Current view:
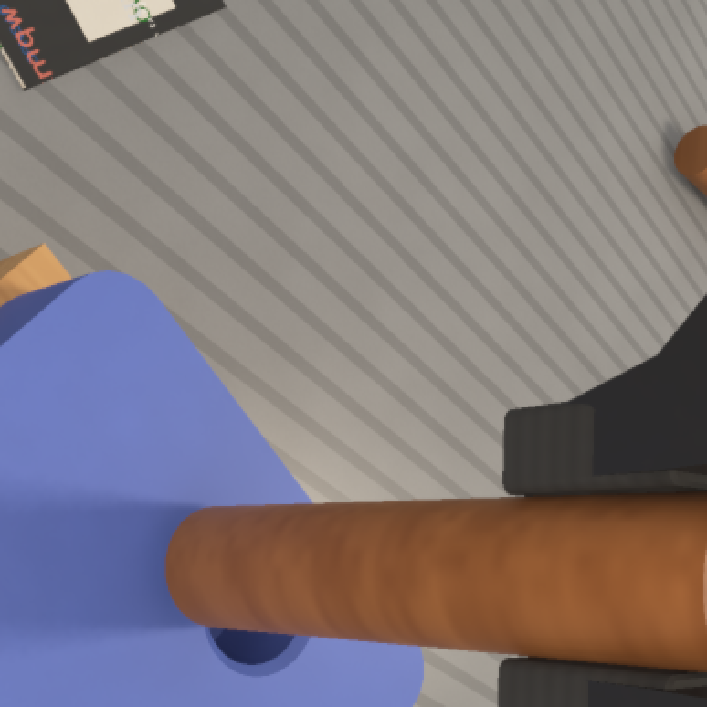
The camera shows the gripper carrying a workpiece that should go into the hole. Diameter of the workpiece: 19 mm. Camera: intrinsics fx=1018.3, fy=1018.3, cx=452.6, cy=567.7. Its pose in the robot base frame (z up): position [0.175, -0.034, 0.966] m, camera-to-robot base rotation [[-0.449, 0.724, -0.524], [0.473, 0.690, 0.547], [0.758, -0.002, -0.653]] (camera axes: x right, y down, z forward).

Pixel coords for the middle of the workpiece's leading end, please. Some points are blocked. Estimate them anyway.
[216, 566]
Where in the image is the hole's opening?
[263, 607]
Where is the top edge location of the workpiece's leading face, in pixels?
[222, 506]
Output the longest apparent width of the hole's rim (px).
117 px
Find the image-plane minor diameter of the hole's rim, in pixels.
96 px
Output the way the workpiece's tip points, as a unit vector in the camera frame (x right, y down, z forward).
[-0.77, -0.02, 0.64]
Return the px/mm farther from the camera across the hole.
4.9
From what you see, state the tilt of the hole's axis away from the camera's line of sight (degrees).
36°
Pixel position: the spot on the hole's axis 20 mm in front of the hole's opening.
[341, 617]
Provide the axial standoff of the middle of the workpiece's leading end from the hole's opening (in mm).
2.0 mm
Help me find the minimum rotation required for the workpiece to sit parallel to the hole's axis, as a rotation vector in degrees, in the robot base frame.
[2, 4, 0]
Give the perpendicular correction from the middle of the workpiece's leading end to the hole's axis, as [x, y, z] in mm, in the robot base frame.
[-2.3, 12.3, 0.2]
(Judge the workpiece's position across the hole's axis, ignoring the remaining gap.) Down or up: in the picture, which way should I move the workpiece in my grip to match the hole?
down
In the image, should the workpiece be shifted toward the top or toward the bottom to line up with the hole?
Toward the bottom
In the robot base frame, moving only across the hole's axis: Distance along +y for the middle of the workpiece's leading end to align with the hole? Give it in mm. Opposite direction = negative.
12.3
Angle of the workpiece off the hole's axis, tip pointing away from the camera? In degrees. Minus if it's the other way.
-4
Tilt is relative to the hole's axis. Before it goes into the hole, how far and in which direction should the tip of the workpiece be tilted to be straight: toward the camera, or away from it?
4° away from the camera
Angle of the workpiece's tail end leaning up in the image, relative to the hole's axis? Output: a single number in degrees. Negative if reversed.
2
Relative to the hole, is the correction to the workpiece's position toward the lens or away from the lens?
Away from the lens
